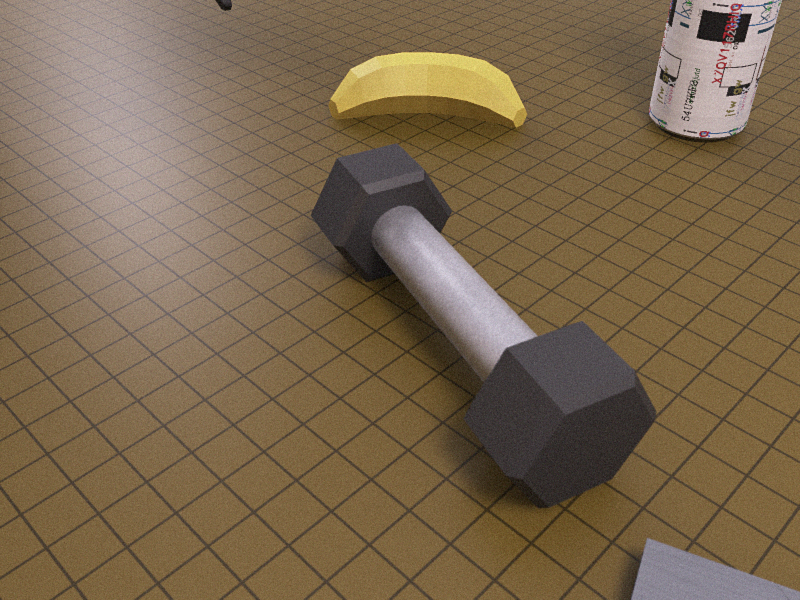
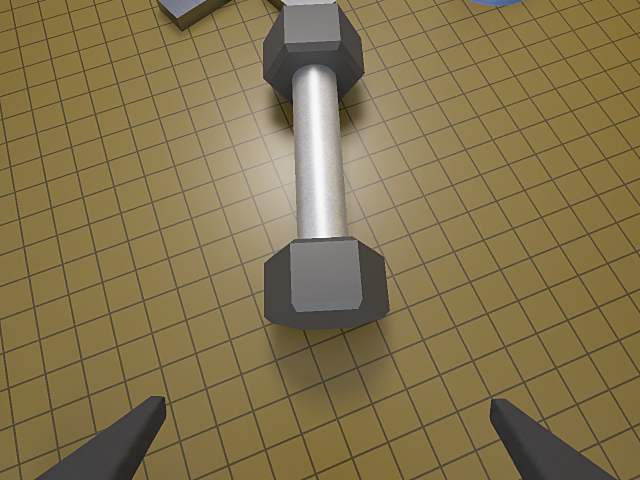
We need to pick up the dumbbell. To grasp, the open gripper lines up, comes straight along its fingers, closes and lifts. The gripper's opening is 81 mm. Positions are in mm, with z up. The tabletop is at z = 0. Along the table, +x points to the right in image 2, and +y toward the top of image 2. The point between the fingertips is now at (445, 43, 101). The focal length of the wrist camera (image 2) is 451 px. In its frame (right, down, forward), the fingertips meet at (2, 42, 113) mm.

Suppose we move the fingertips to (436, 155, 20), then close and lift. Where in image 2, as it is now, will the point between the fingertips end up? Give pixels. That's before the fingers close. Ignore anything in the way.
(307, 174)

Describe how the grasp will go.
It's held firmly, and lifts cleanly.

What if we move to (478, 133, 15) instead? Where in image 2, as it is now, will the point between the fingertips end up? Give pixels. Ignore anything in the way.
(392, 215)

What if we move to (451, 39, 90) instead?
(351, 422)

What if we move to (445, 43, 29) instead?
(327, 409)

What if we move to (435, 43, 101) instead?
(287, 407)
